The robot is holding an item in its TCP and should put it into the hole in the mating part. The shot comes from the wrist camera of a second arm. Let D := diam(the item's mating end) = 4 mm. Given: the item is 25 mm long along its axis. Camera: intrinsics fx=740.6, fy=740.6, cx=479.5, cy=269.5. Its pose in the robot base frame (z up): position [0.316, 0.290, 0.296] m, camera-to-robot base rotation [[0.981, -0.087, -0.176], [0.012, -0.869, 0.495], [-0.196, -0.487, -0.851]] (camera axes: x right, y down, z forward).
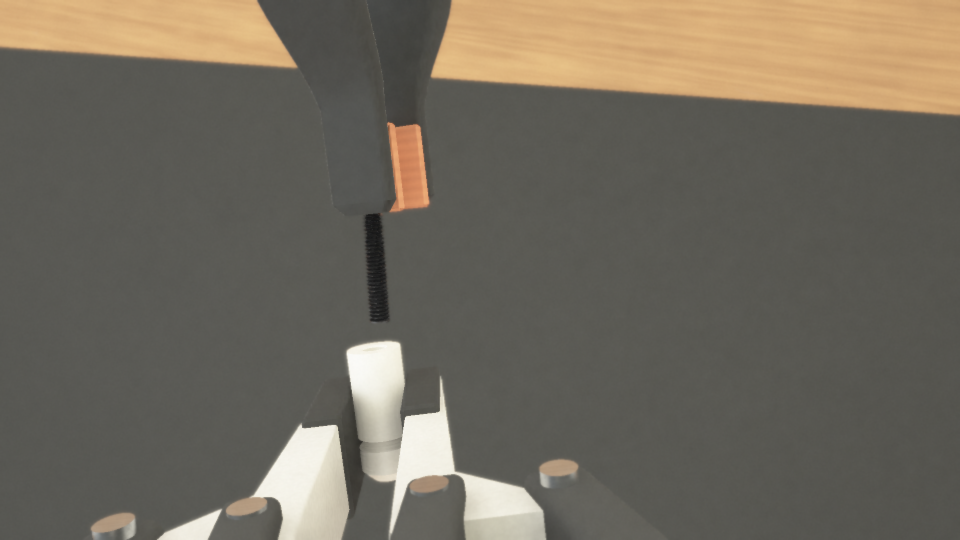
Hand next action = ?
Swing the item's tail end 3 degrees to the left, pivoting on its tip. Shift the item 1.7 mm to the left and 3.0 mm toward the viewer. Then guide it straight in.
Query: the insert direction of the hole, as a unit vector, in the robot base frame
[0.00, -0.80, -0.60]
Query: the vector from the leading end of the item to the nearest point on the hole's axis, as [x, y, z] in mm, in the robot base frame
[-0.7, -2.0, 2.7]
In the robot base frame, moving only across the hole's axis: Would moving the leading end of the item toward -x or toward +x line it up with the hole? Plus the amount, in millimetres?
-x, 0.7 mm
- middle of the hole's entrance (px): [373, 347]
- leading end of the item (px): [379, 321]
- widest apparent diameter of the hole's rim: 24 px
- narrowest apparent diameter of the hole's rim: 5 px
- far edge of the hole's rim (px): [373, 345]
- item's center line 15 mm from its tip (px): [374, 240]
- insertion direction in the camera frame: [0.11, 0.99, 0.11]
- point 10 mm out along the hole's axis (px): [366, 293]
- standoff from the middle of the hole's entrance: 4.1 mm
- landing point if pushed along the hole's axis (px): [382, 343]
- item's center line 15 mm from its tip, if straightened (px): [369, 240]
